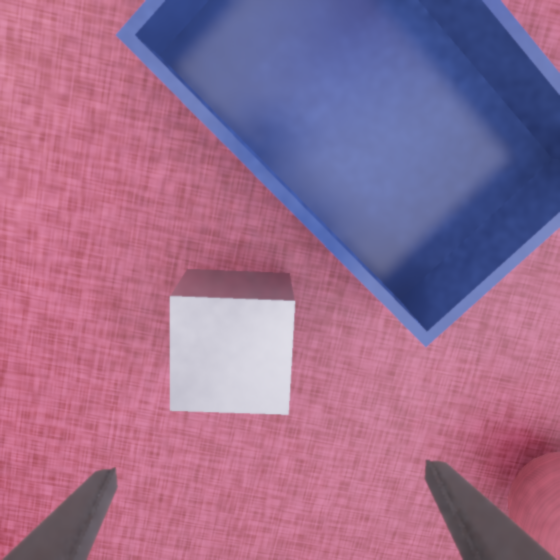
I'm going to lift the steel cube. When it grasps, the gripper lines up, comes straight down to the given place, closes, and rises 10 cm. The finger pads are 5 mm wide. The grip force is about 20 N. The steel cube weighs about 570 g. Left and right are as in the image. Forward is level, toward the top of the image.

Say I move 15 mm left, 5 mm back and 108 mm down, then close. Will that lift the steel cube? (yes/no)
yes

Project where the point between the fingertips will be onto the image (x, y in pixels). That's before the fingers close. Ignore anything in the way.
[230, 325]

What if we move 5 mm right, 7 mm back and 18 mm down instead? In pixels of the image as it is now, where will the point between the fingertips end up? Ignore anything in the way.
[291, 457]

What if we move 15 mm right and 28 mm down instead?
[331, 407]
